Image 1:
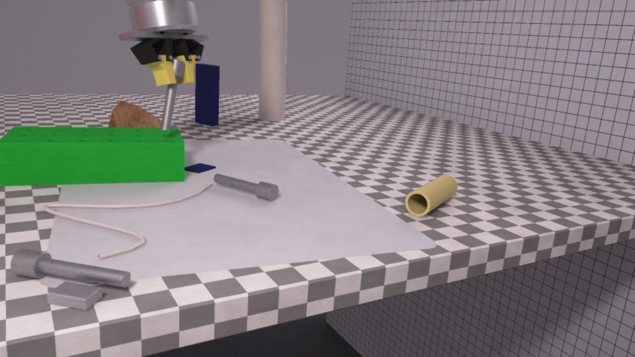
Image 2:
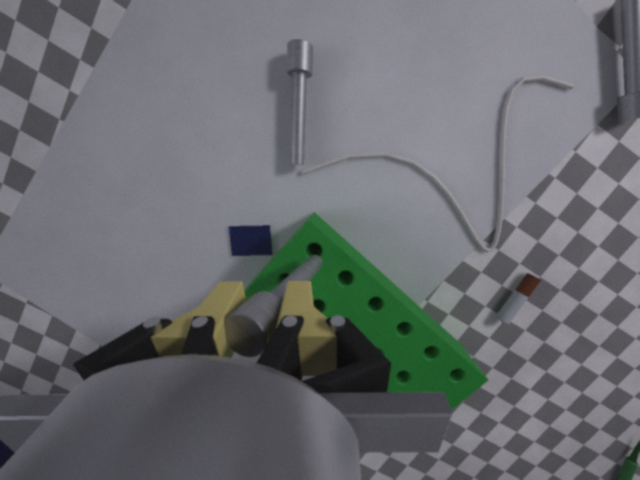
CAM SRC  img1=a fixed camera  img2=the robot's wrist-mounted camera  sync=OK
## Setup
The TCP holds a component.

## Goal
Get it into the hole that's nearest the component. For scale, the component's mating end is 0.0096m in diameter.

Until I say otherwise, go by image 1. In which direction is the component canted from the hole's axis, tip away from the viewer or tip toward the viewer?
toward
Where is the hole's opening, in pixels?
x=168, y=140
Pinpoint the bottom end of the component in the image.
x=165, y=130
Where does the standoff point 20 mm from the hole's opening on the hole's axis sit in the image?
x=168, y=121
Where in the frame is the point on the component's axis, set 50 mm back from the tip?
x=172, y=83
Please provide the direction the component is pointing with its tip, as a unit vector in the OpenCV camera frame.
[-0.17, 0.99, 0.03]
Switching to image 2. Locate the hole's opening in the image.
x=314, y=251
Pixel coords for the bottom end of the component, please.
x=314, y=262
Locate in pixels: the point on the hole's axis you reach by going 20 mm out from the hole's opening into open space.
x=311, y=261
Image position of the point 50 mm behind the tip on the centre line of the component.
x=277, y=301
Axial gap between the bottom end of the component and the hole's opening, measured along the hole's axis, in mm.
9.9 mm
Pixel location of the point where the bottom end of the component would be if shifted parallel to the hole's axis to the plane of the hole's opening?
x=315, y=257
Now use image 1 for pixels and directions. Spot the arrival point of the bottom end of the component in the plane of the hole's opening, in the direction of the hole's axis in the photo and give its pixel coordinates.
x=165, y=139
